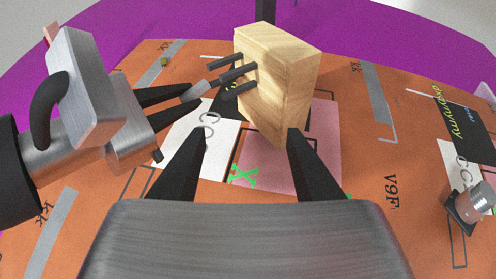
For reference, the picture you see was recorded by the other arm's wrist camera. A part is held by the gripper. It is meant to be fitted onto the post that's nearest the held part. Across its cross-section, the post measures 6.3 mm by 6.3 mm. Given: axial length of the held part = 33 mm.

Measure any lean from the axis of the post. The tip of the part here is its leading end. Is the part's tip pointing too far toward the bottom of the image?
No
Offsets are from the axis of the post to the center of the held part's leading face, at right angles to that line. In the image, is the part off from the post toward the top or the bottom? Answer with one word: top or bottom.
top
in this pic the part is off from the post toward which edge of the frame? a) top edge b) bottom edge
a
